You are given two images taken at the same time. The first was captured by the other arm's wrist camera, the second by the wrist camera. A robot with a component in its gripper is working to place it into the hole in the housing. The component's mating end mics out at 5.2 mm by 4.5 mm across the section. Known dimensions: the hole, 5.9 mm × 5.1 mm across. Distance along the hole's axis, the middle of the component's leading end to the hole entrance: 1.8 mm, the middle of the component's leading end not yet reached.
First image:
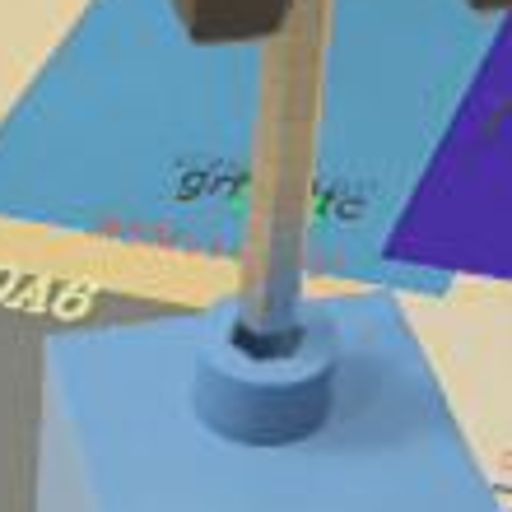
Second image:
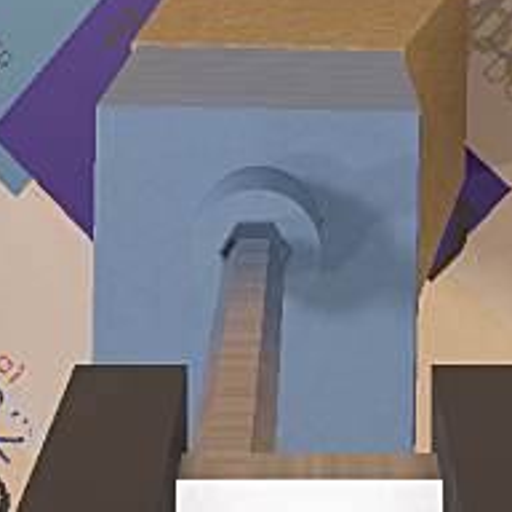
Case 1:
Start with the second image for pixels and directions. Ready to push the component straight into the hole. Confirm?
Yes. It's lined up and straight, so slide it straight in.
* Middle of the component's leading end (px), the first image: [267, 317]
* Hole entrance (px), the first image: [266, 335]
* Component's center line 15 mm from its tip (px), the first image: [282, 161]
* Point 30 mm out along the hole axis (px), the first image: [298, 15]
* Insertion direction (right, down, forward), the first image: [-0.10, 0.89, 0.44]
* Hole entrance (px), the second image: [256, 254]
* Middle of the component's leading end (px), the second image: [254, 263]
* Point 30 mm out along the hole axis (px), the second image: [234, 446]
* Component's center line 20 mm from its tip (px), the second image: [240, 381]
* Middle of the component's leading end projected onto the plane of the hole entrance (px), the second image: [255, 255]
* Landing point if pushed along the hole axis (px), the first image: [265, 335]
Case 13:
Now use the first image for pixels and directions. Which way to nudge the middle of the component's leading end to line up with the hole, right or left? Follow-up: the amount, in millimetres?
0.1 mm right
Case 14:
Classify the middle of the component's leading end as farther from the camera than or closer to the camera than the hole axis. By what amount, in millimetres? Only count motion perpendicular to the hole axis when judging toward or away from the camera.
0.1 mm closer
